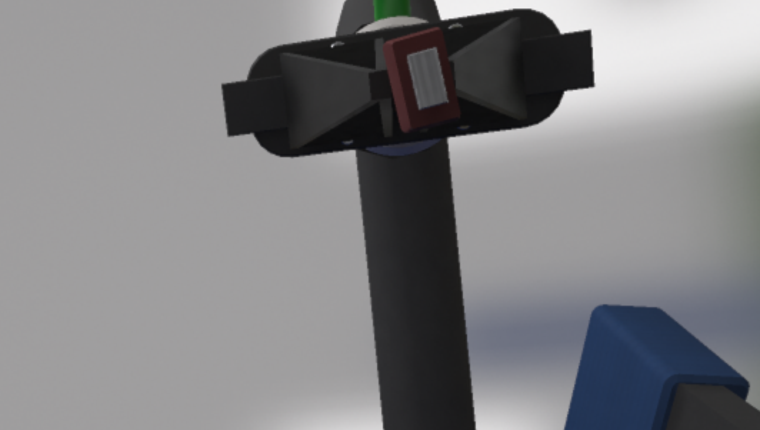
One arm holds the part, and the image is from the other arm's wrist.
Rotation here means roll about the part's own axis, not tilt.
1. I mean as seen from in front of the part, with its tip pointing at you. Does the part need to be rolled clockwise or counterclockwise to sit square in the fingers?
clockwise
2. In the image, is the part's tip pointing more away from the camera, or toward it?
toward
